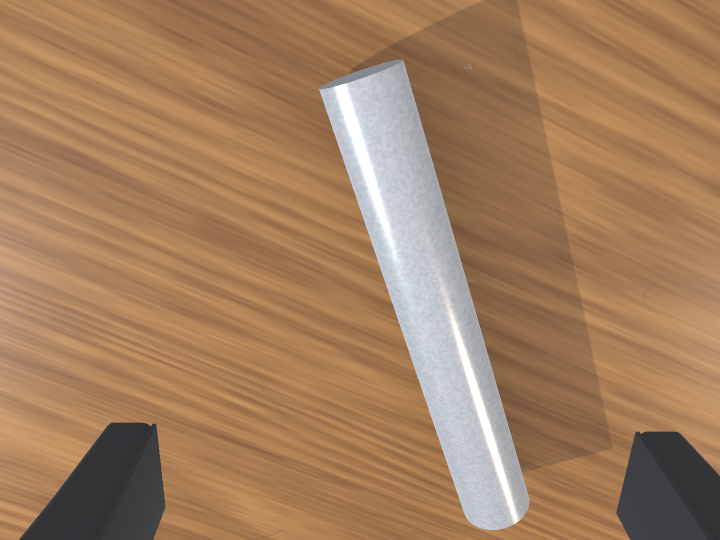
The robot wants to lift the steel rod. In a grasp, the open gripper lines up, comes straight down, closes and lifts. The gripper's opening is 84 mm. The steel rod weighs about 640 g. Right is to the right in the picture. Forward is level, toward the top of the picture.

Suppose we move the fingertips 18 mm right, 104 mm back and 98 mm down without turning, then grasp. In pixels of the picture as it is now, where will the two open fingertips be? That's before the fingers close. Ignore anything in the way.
(312, 512) and (527, 515)

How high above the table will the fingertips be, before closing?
10 mm

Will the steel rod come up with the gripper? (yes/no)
no
